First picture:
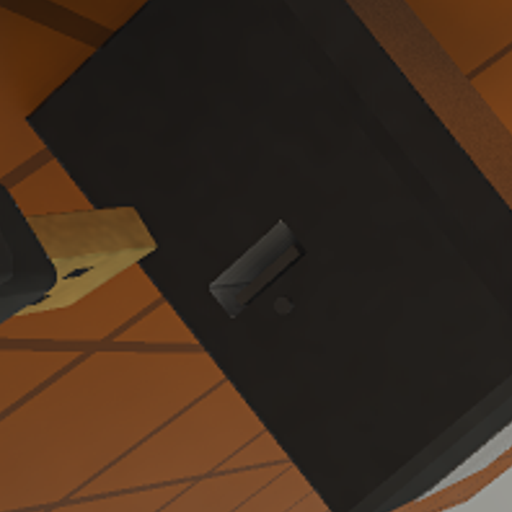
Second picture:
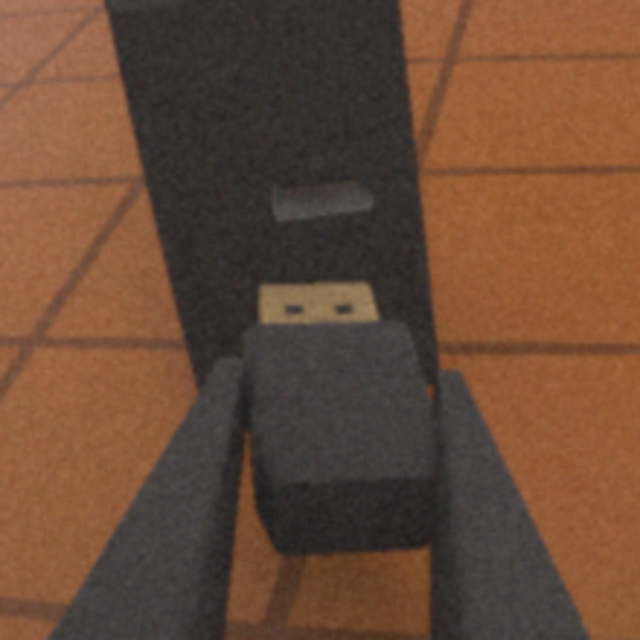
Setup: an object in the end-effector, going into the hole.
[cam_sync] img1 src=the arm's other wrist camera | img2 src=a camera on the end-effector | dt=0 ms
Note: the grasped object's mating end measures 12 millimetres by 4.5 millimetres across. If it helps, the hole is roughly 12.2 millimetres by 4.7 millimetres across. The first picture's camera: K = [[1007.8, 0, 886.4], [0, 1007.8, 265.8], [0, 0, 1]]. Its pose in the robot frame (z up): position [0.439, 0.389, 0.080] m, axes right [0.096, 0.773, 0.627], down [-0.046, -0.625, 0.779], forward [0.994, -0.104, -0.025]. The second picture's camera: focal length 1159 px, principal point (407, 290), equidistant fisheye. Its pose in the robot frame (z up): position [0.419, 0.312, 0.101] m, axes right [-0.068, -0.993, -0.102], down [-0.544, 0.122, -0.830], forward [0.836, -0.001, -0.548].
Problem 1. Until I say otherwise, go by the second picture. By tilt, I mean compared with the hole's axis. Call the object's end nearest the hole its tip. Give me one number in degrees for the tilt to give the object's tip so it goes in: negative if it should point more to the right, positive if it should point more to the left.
-5°
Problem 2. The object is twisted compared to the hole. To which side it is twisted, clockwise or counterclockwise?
Clockwise
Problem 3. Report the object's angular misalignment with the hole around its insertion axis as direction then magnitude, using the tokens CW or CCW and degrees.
CW 10
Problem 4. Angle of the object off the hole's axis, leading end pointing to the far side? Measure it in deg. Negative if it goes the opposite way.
3
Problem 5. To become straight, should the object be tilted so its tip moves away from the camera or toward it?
It should be tilted so its tip moves toward the camera.
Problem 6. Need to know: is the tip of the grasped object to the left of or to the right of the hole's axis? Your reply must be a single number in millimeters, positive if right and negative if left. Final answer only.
-1
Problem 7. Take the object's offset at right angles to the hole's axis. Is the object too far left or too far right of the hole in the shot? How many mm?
Left, 1 mm
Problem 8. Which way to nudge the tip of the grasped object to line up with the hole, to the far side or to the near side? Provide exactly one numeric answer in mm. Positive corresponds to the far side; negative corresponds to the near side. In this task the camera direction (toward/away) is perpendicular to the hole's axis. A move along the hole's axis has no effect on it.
-2
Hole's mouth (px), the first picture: (257, 270)
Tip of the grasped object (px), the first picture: (101, 256)
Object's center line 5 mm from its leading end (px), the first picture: (50, 263)
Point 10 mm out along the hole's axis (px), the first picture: (187, 275)
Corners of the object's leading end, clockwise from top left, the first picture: (44, 265), (134, 204), (160, 247), (69, 306)
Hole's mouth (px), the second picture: (322, 198)
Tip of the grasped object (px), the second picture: (314, 301)
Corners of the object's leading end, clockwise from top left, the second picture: (259, 284), (368, 282), (366, 317), (259, 319)
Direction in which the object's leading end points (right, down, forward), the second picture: [-0.16, -0.50, 0.85]
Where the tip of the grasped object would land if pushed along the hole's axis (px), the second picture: (311, 213)
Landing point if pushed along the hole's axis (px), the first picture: (256, 248)
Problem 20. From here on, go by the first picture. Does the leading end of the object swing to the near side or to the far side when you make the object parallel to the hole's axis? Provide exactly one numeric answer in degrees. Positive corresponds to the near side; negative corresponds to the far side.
-3
